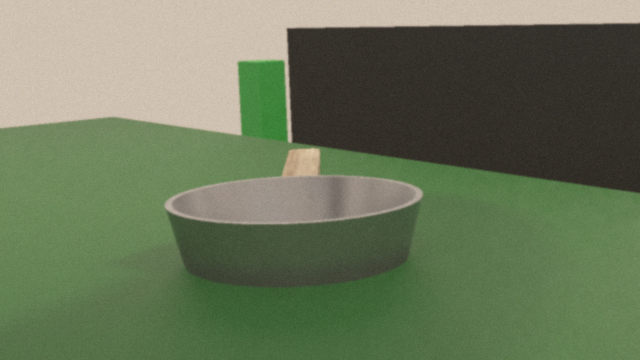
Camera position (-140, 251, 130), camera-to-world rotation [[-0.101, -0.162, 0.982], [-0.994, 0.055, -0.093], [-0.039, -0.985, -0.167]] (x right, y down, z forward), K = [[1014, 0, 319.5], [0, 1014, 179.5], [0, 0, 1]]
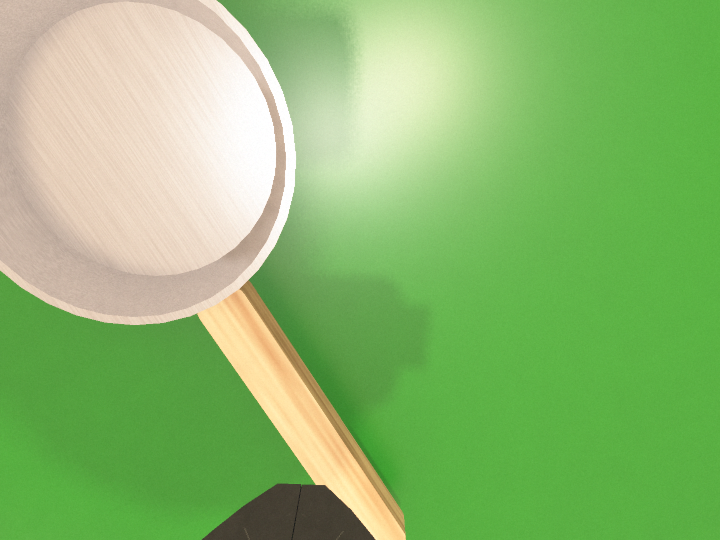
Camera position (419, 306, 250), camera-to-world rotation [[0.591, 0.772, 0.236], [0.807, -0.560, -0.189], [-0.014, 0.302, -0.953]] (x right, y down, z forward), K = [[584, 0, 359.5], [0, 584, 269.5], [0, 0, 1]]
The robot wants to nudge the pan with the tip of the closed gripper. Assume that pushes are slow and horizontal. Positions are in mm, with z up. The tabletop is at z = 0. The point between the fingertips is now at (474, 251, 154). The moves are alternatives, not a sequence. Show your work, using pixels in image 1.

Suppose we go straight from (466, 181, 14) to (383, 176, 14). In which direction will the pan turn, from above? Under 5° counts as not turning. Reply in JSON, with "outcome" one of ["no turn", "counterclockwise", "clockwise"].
Center of mass: (296, 230)
Path: (341, 198) to (370, 226)
Looking along the push, its line passes 37 mm left of the center of mass.
Pushing on the left turns it clockwise.
Answer: {"outcome": "clockwise"}

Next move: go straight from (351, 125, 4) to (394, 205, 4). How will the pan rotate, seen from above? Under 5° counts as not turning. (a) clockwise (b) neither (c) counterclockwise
Center of mass: (296, 230)
Path: (479, 253) to (314, 244)
The line of the push goes through the center of mass.
That leaves almost no lever to turn it.
Answer: b
